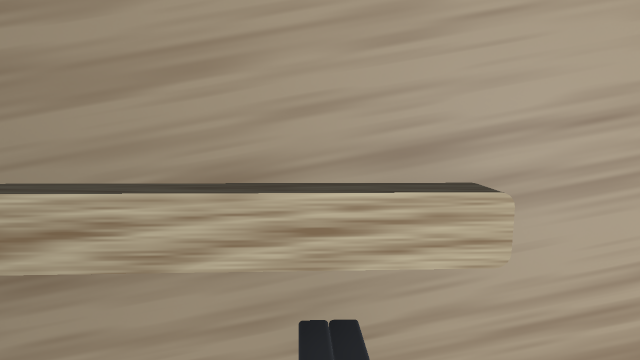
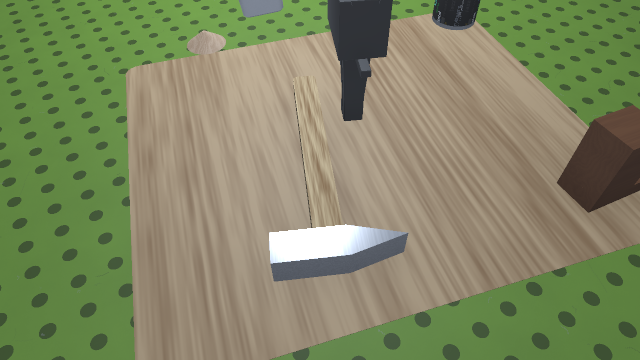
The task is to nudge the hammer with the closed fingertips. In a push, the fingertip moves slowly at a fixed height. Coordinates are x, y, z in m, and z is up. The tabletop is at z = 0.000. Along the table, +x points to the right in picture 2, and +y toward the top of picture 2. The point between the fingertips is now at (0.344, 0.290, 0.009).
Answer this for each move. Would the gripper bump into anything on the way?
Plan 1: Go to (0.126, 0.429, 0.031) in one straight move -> Yes.
